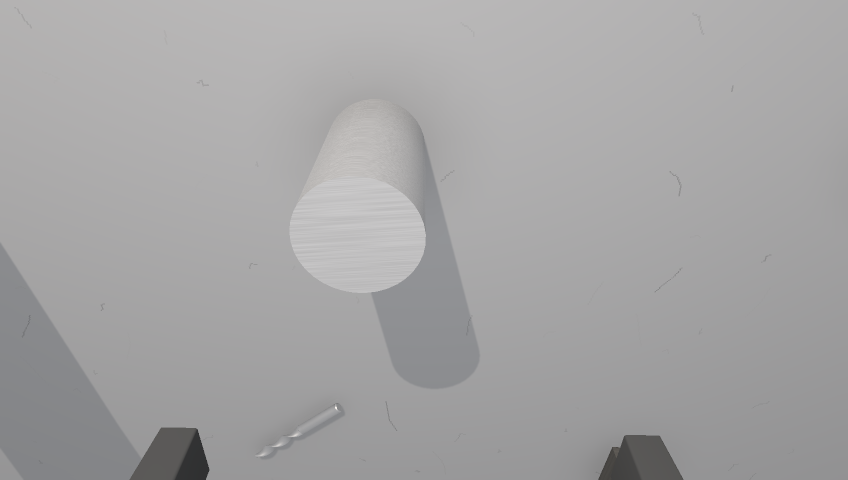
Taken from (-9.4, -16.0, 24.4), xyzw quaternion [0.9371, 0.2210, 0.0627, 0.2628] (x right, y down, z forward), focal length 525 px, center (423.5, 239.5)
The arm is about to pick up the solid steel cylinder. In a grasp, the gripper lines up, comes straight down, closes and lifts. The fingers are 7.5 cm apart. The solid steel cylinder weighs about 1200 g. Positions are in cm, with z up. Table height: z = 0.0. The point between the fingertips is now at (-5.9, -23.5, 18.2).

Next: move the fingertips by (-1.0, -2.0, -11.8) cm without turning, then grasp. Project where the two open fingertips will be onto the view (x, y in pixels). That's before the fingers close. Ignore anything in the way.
(273, 207) and (467, 212)

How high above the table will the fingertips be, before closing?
6.4 cm

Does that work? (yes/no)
yes
